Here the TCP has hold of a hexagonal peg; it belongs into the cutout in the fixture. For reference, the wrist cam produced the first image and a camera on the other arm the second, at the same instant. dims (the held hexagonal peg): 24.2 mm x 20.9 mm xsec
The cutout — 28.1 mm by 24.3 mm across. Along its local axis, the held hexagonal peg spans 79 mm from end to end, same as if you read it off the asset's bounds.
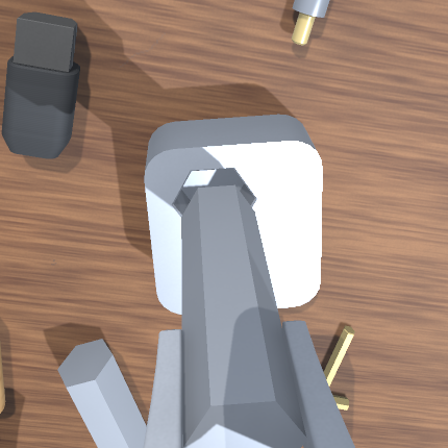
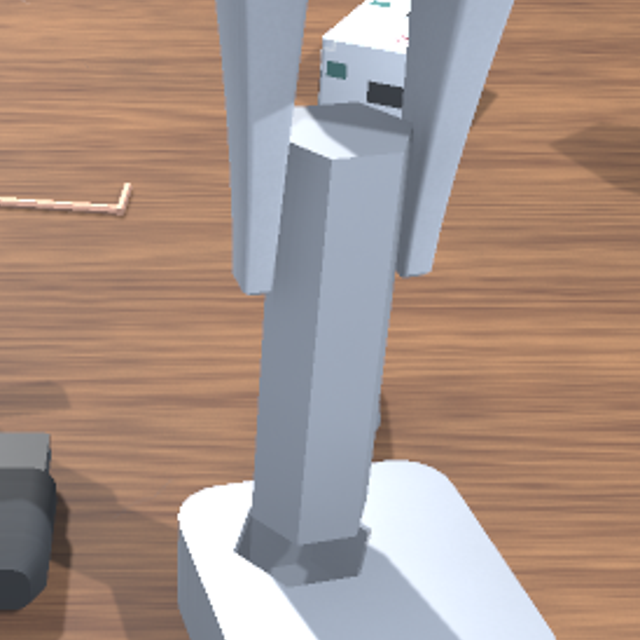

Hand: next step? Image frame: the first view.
It's lined up and straight, so guide it straight in.
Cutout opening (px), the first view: (214, 202)
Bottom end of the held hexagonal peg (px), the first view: (218, 214)
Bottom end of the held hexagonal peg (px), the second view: (309, 507)
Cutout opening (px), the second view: (303, 540)
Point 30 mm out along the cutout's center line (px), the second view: (314, 417)
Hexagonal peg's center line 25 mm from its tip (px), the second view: (319, 402)
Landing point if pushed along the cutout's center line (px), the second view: (306, 538)
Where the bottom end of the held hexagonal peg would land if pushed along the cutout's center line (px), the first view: (216, 201)
